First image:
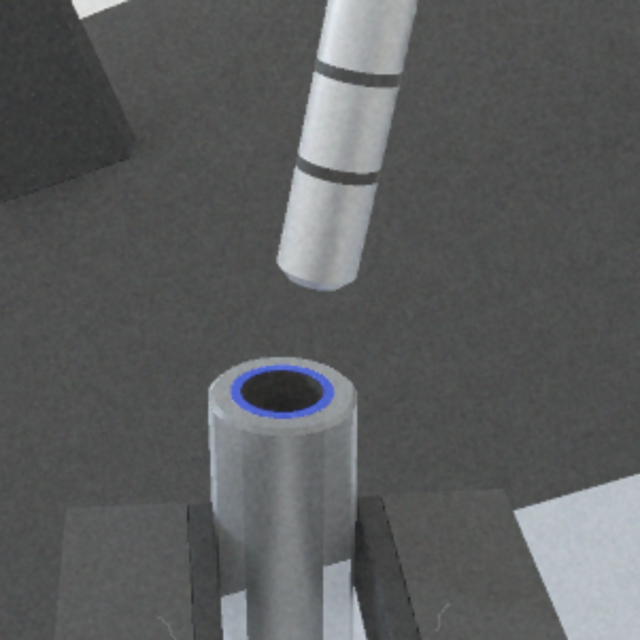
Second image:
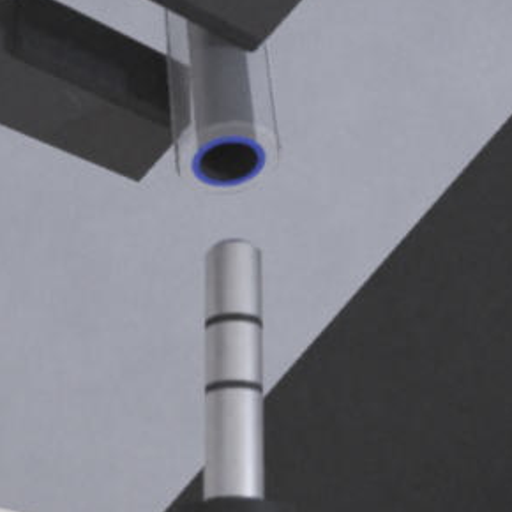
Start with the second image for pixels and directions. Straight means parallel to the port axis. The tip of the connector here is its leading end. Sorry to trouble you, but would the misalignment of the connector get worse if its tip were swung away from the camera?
No
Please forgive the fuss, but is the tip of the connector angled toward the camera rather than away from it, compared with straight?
Yes
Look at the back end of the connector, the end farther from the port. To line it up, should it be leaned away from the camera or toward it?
Toward it
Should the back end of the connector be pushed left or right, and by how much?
Right, 5°
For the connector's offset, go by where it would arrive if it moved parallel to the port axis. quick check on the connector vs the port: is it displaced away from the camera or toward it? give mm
away from the camera, 3.4 mm
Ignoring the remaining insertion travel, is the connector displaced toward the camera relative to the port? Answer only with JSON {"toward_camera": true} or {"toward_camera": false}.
{"toward_camera": false}
